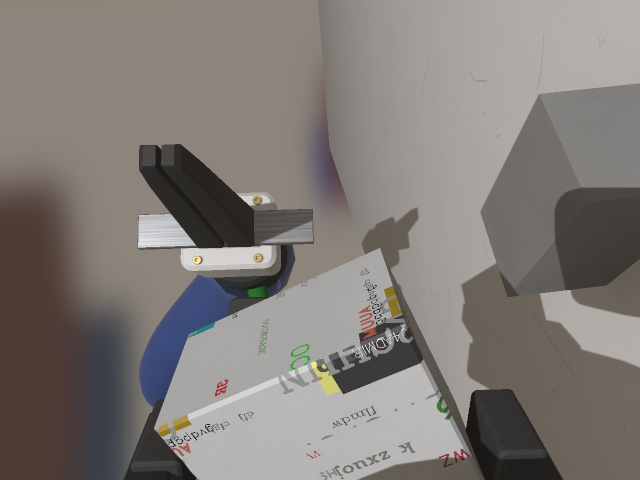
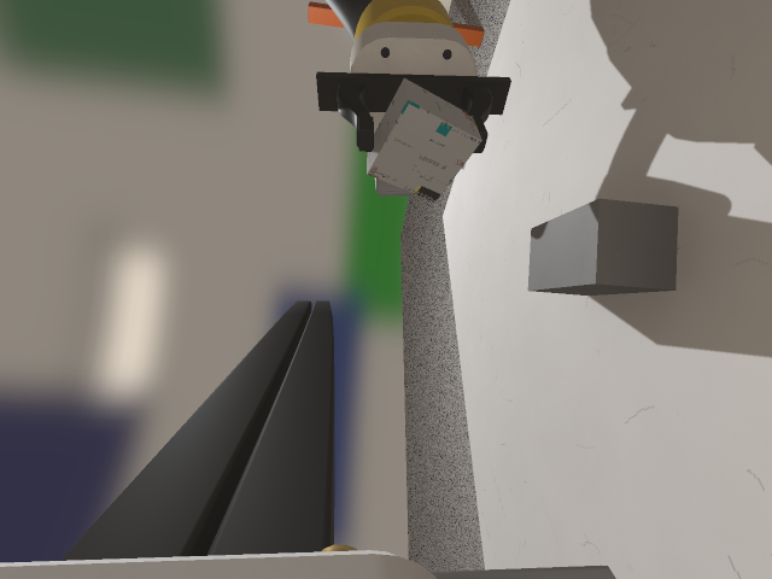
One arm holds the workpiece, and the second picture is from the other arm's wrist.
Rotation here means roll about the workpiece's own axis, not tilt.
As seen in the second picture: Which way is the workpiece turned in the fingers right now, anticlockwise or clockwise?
clockwise
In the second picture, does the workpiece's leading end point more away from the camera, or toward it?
toward
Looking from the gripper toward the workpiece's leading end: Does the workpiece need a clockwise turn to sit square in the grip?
yes
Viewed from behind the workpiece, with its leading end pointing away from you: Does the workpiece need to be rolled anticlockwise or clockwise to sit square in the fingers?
clockwise
